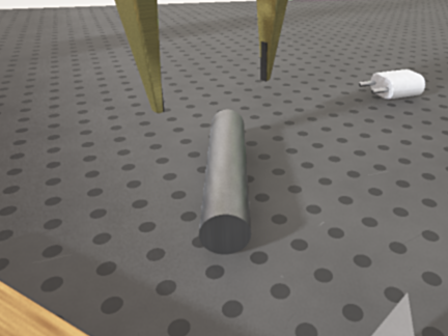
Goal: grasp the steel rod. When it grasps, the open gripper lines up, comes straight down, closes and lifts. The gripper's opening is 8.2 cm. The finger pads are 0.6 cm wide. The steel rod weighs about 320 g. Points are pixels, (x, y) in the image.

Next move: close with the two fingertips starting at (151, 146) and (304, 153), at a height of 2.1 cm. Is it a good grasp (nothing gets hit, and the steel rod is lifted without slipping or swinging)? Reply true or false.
false
